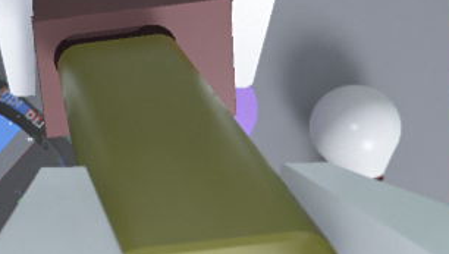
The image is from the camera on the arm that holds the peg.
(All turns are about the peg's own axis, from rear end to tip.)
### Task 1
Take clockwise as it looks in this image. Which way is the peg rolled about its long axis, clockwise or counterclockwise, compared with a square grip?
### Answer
counterclockwise
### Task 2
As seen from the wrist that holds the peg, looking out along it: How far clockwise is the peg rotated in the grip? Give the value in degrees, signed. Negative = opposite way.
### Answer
-6.1
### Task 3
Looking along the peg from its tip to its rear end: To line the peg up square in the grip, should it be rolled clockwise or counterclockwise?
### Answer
counterclockwise
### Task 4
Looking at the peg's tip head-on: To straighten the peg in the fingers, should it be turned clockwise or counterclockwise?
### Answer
counterclockwise
